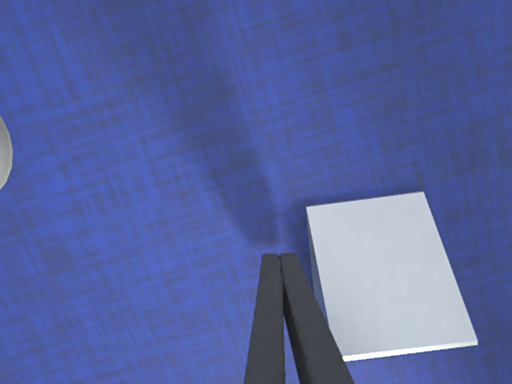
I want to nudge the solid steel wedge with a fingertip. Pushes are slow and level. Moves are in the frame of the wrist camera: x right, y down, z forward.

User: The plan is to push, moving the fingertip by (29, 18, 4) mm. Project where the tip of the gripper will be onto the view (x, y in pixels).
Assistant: (337, 305)

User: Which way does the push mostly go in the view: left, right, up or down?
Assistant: right

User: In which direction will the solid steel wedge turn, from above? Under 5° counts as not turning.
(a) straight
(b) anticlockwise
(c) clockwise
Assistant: b

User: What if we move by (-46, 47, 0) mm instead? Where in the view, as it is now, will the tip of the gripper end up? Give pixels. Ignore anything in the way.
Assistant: (184, 367)

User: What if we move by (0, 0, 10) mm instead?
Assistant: (277, 266)

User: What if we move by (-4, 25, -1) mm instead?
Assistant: (271, 323)

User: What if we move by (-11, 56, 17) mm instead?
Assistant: (256, 365)
